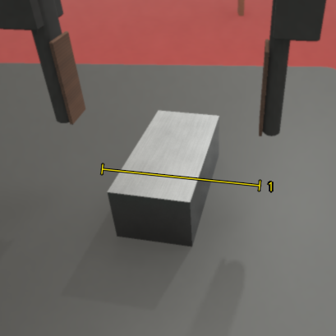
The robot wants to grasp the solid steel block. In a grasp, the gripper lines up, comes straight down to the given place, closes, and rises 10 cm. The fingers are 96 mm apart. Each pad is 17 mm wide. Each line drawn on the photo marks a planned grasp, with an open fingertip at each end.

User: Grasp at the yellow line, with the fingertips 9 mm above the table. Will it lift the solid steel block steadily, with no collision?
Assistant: Yes.
